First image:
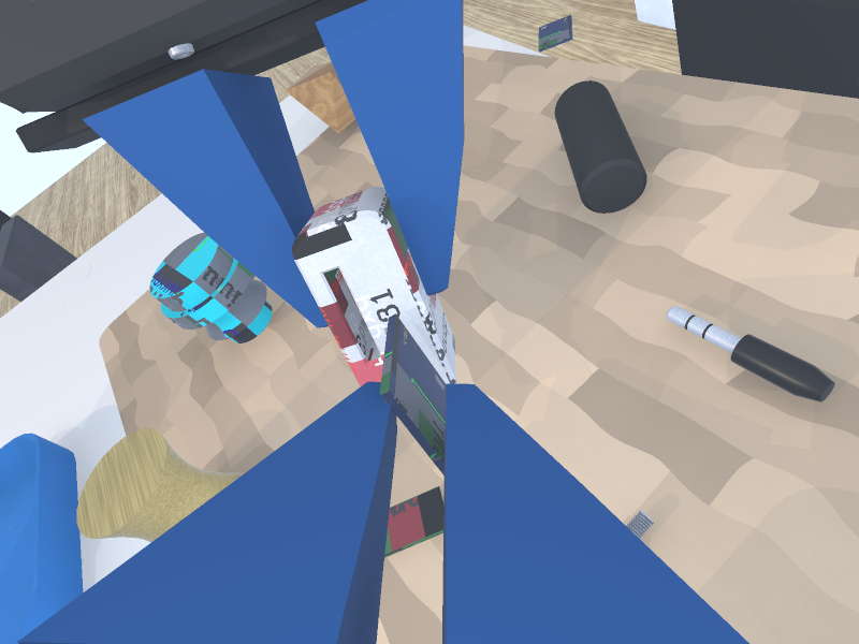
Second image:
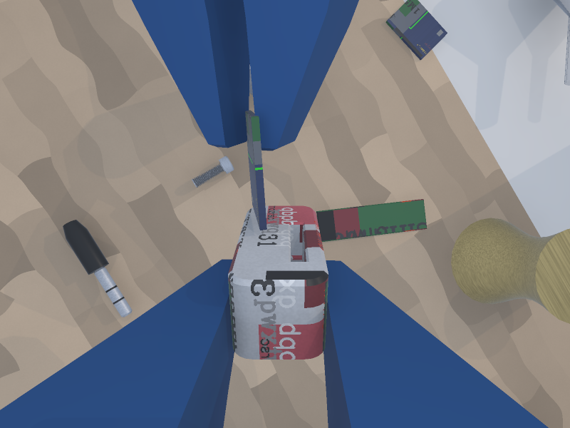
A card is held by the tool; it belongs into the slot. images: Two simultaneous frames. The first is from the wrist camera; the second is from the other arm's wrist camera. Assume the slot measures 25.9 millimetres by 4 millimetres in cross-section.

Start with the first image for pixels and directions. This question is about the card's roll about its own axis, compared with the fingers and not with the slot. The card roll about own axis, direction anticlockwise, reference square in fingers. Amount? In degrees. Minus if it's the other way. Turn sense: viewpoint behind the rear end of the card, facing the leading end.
32

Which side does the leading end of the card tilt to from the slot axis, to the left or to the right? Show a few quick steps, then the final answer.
Leading end at x=418, y=352
30 mm back along its center line: x=418, y=429
If it were straight, that would be at x=411, y=430
The difference has a component of 6.1 px to the right
At about 5.02 px/mm, that's 6.1 / 5.02 = 1.2 mm
Its rear end leans asin(1.2 / 30) = 2° that way, so its leading end points to the left
Answer: Left

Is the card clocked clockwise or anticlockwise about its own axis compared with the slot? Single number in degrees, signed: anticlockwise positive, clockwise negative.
10

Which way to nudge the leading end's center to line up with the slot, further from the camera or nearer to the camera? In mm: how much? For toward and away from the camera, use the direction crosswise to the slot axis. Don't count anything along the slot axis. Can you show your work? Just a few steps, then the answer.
The first image: leading end at x=418, y=352, slot at x=353, y=317
The second image: leading end at x=259, y=216, slot at x=297, y=239
Let g be the gap along the axis, d the offset away from the first image's camera, and s the offset to the right in the first image
s ≈ 17.3 mm
In the first image it looks 3.1 mm out along the axis: 0.49 g + 0.87 d - 0.12 s = 3.1
In the second image it looks 7.2 mm out along the axis: 0.91 g + 0.35 d + 0.21 s = 7.2
Solving: g = 2.1 mm, d = 4.8 mm
Answer: Nearer, 4.8 mm
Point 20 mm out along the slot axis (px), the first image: x=339, y=361
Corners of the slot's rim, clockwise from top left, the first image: x=322, y=274, x=338, y=268, x=381, y=358, x=367, y=362
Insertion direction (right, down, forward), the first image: [0.02, -0.48, 0.88]
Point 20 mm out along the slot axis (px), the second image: x=298, y=171
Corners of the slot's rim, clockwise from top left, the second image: x=290, y=222, x=302, y=222, x=306, y=260, x=290, y=260
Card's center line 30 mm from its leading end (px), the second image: x=251, y=120
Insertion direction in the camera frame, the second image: [0.00, 0.93, 0.36]
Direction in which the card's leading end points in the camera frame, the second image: [0.05, 0.93, 0.35]
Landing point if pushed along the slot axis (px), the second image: x=259, y=222
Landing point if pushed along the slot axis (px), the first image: x=419, y=348

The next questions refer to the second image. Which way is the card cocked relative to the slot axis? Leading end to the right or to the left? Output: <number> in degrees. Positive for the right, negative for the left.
3

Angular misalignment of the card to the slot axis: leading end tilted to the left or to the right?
Right
